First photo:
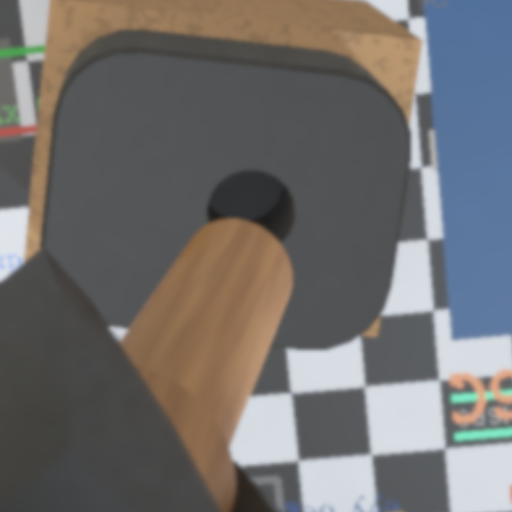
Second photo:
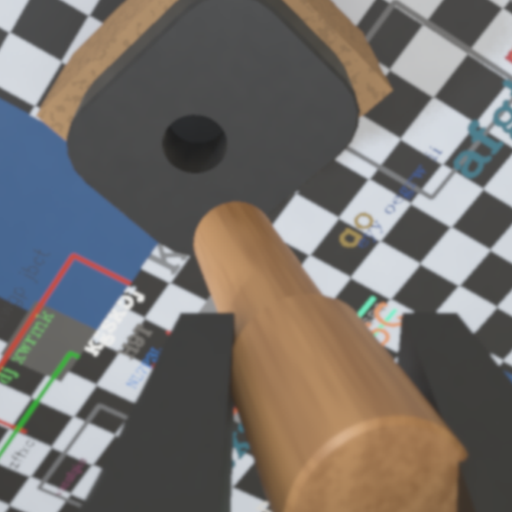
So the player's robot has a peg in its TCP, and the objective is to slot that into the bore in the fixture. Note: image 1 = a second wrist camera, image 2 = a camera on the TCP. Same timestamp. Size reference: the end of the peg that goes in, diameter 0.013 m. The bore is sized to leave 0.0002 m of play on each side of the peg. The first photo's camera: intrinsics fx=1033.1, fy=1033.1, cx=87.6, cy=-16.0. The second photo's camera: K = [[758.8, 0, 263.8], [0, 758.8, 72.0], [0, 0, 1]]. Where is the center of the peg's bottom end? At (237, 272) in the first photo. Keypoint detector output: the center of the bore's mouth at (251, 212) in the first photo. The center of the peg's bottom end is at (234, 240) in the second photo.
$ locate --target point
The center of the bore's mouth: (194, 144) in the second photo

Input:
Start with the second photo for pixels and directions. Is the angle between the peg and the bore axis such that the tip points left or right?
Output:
left
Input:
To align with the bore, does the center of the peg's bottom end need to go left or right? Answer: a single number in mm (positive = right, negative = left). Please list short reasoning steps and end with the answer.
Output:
Tip at (234, 240), bore at (194, 144)
Gap along the axis ≈ 36.3 mm
Pushed straight in, it lands at (233, 142)
Its miss has a component of 38.6 px right
Scale that way ≈ 4.85 px/mm
Offset = 38.6 / 4.85 = 8.0 mm
Final answer: -8.0
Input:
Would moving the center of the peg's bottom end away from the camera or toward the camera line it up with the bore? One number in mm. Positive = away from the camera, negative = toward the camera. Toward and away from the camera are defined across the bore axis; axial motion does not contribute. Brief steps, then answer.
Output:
The second photo: tip at (234, 240), bore at (194, 144)
The first photo: tip at (237, 272), bore at (251, 212)
Let g be the gap along the axis, d the offset away from the second photo's camera, and s the offset to the right in the second photo
s ≈ 8.0 mm
In the second photo it looks 14.8 mm out along the axis: 0.44 g + 0.89 d - 0.05 s = 14.8
In the first photo it looks 6.2 mm out along the axis: 0.36 g - 0.31 d - 0.88 s = 6.2
Solving: g = 36.1 mm, d = -0.8 mm
Final answer: 0.8
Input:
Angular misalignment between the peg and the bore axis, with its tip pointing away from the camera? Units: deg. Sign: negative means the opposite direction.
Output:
14
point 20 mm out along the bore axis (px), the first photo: (266, 265)
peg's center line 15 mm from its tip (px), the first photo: (207, 327)
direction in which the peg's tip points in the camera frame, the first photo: [0.34, -0.13, 0.93]
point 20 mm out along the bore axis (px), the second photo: (189, 193)
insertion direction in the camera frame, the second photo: [-0.04, -0.35, 0.93]
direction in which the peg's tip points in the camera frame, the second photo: [-0.23, -0.13, 0.97]
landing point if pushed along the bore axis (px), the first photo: (215, 174)
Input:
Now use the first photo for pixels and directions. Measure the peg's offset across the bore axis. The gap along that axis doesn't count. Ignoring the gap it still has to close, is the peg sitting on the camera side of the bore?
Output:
Yes
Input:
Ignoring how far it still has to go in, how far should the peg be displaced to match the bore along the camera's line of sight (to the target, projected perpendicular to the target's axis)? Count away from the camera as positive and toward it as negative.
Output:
+7.1 mm
